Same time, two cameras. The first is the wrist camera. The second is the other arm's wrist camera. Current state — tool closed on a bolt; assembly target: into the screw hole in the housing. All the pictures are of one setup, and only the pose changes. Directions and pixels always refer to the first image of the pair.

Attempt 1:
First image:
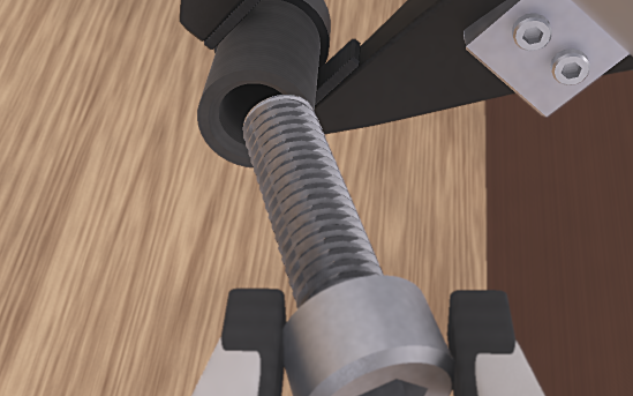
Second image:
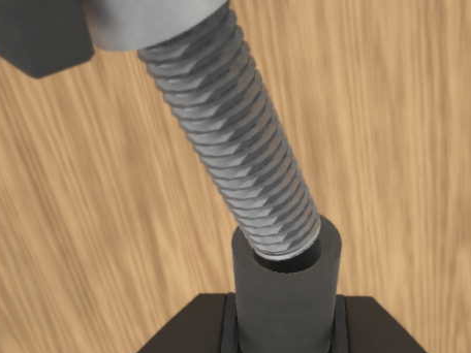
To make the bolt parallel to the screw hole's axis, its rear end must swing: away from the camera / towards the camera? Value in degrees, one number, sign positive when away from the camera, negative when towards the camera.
-5.4
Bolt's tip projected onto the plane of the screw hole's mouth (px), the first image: (283, 94)
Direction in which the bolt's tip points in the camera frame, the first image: [-0.28, -0.58, 0.77]

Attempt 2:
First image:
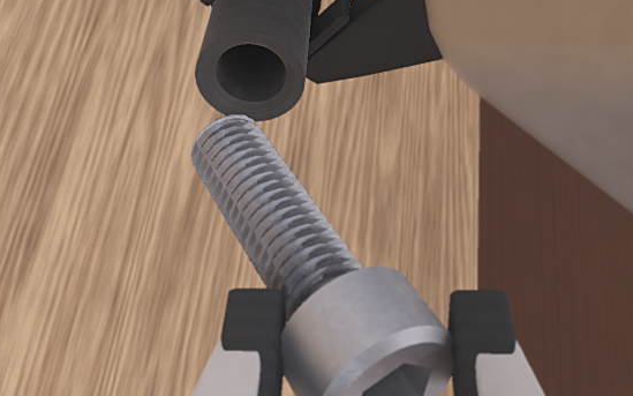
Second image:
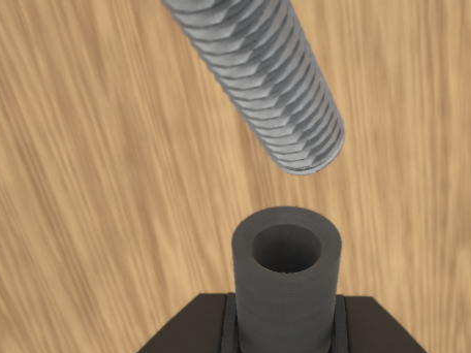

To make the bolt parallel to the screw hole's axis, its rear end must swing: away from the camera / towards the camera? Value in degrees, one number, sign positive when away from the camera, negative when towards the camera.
7.9
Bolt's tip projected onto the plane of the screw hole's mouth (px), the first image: (241, 65)
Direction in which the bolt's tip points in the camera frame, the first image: [-0.46, -0.49, 0.74]

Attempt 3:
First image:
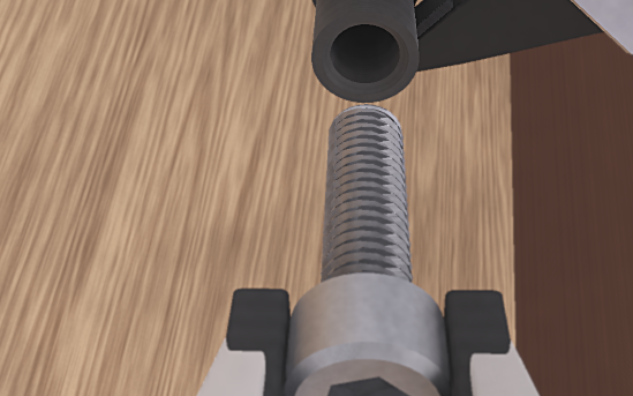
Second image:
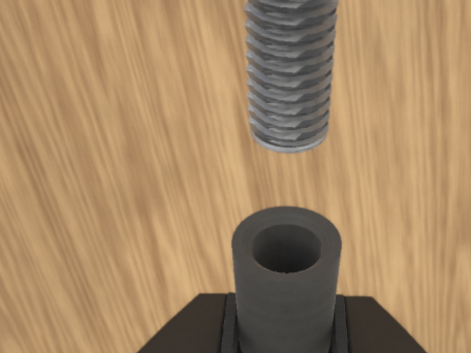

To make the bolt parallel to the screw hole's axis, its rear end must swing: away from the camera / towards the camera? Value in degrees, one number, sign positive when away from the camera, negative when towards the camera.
0.0
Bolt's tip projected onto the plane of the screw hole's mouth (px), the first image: (365, 58)
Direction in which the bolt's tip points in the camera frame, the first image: [0.04, -0.53, 0.85]

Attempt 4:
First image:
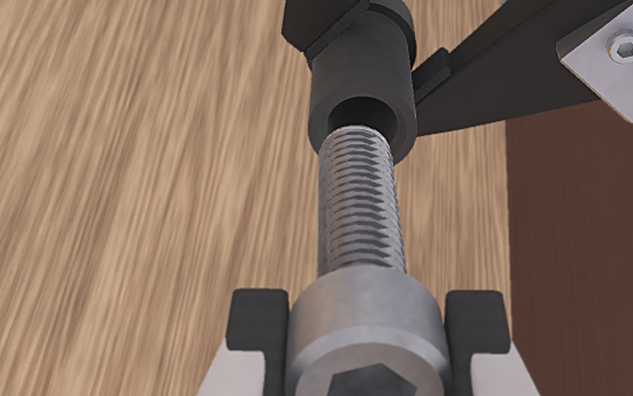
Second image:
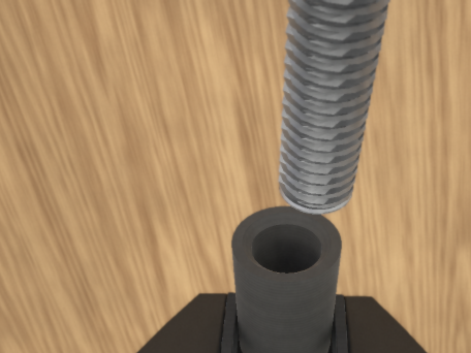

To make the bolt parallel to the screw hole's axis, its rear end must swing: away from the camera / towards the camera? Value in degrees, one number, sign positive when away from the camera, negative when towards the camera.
4.9
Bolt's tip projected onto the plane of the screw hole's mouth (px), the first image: (354, 107)
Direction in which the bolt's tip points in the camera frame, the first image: [0.00, -0.43, 0.90]

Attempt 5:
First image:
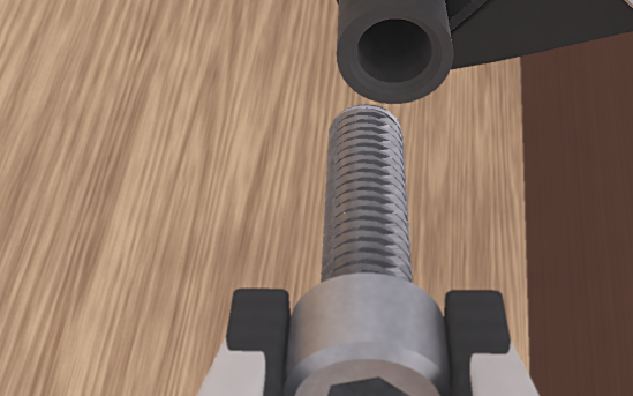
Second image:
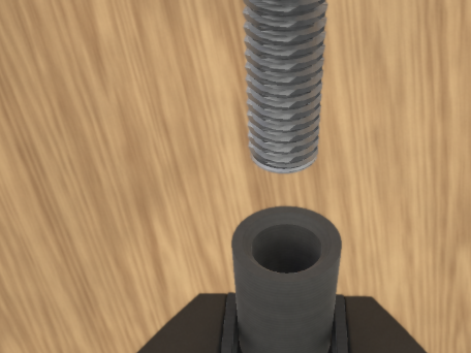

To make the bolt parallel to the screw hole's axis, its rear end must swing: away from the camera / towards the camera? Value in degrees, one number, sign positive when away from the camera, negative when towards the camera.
0.0
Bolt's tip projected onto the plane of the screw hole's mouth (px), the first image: (365, 88)
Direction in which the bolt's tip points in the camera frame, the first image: [0.04, -0.53, 0.85]
